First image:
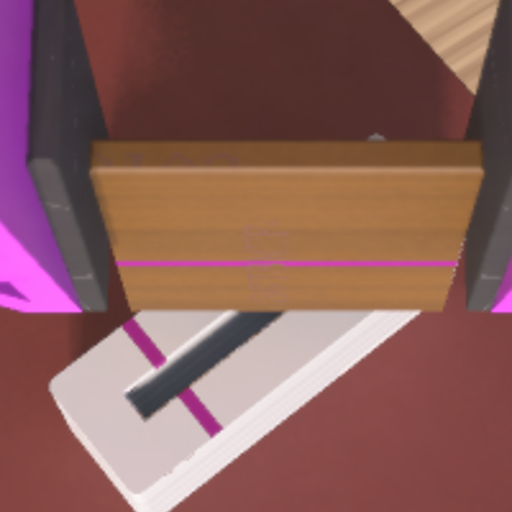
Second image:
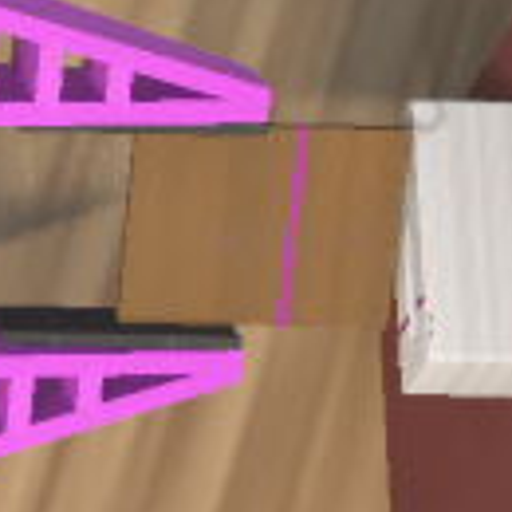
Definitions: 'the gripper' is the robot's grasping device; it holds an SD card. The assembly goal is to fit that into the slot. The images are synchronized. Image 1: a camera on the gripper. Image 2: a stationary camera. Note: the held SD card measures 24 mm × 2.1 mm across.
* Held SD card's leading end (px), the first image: (286, 299)
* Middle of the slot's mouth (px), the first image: (259, 309)
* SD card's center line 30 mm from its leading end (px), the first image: (286, 166)
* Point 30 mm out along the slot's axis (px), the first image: (253, 180)
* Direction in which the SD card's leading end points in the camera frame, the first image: [0.00, 0.28, 0.96]
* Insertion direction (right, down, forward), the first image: [0.00, 0.28, 0.96]
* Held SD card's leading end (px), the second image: (397, 228)
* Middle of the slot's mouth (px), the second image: (407, 246)
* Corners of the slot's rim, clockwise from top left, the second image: (404, 147), (416, 338), (410, 347), (398, 156)
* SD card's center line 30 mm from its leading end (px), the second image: (142, 222)
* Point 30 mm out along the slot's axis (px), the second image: (152, 240)
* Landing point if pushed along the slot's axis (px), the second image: (408, 228)
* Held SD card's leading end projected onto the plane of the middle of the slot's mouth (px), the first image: (286, 303)
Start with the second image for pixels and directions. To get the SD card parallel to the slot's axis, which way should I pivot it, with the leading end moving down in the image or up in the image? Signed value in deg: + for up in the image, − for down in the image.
0
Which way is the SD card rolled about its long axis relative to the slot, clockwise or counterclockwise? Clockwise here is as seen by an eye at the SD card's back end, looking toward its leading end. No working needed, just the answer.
Clockwise
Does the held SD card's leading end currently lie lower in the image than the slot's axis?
No
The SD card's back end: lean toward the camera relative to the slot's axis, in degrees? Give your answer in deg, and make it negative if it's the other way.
0
